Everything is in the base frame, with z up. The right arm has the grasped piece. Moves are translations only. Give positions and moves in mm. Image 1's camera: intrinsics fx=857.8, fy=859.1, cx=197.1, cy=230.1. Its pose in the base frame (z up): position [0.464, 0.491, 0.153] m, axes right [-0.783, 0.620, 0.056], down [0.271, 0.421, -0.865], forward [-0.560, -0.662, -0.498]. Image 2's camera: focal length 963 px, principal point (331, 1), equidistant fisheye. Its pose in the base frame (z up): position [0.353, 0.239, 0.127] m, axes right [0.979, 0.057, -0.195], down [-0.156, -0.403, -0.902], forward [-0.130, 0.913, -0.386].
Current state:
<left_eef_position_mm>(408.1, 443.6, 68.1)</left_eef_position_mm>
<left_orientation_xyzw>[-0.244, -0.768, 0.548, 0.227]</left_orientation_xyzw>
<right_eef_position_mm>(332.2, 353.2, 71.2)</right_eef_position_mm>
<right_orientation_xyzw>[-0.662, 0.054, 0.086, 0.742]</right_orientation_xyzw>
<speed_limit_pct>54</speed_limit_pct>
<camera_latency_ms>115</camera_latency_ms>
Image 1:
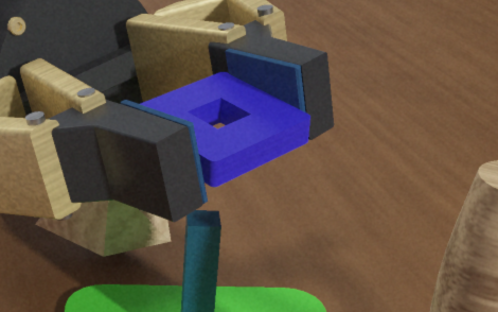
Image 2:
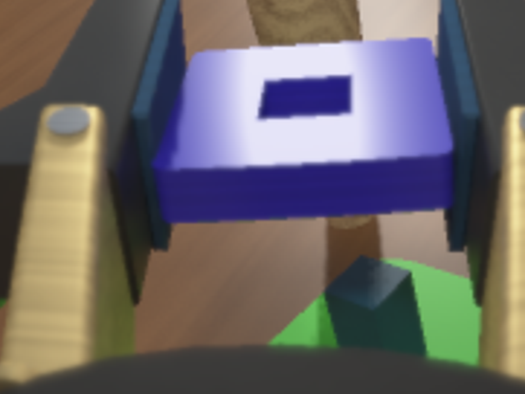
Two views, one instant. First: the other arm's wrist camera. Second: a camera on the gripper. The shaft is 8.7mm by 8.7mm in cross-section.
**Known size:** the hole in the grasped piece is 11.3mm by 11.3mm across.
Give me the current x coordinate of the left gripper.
408.1
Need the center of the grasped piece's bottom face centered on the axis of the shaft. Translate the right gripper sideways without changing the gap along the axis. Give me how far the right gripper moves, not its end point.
(3.0, -0.2, 0.0)
